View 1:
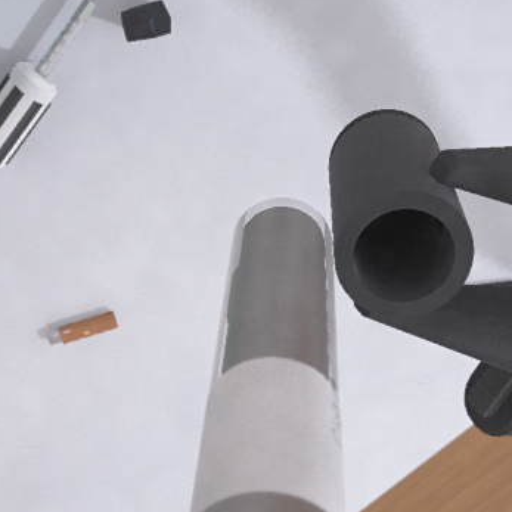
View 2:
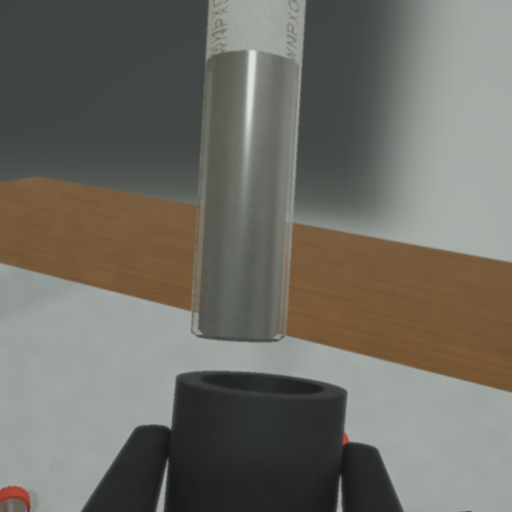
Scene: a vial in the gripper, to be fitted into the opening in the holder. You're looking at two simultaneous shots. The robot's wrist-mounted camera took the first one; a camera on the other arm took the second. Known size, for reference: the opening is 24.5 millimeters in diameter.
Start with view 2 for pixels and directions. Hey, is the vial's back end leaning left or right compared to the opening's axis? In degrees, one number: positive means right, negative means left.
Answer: -2.0
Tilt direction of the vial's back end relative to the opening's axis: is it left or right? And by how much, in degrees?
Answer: Left, 2.0°
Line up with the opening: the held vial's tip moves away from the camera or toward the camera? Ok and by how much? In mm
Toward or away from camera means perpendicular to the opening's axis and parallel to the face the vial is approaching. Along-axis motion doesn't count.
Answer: Toward, 29.1 mm
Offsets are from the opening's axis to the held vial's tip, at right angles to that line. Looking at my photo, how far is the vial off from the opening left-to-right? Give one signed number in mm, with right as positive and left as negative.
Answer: -6.0 mm
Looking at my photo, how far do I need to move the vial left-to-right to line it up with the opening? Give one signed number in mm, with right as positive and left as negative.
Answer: +6.0 mm
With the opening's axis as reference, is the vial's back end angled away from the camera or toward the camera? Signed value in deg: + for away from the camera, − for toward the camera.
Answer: -0.8
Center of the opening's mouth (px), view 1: (403, 257)
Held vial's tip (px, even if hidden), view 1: (282, 242)
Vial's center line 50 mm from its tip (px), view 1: (275, 364)
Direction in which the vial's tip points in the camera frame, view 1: [0.03, -0.58, 0.81]
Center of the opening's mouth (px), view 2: (262, 383)
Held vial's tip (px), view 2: (238, 338)
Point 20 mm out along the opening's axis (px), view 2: (271, 281)
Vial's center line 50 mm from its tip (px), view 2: (250, 131)
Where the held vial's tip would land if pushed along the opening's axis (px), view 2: (235, 364)
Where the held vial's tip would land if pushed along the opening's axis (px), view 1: (282, 231)
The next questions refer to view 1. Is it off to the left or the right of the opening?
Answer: left
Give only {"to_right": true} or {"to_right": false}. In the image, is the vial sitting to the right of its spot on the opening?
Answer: {"to_right": false}
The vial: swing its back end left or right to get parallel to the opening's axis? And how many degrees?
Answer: Right, 0.3°
